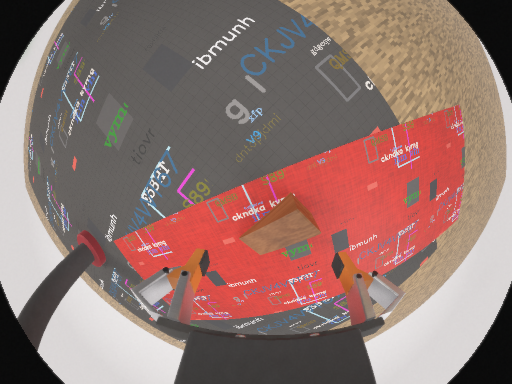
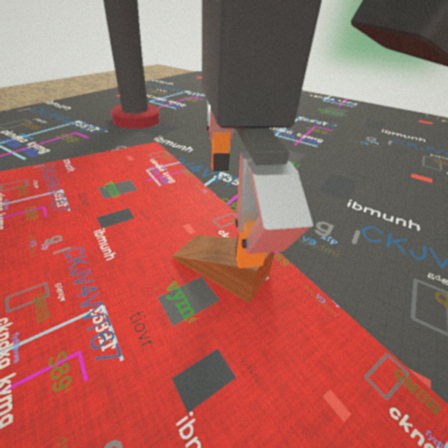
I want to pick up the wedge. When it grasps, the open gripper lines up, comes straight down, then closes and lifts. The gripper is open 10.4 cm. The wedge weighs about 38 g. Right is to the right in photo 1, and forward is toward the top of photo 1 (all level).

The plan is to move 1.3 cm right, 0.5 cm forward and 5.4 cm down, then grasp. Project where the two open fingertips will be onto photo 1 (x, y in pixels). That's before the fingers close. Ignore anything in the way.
(234, 220) and (328, 222)

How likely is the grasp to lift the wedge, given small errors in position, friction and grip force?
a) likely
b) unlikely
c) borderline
a

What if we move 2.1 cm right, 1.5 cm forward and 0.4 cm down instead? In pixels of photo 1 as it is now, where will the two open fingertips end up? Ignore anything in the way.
(233, 241) and (357, 240)

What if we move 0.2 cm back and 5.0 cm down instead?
(222, 226) and (318, 229)

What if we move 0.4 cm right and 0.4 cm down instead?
(214, 253) and (335, 255)

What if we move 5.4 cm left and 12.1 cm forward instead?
(130, 109) and (274, 92)
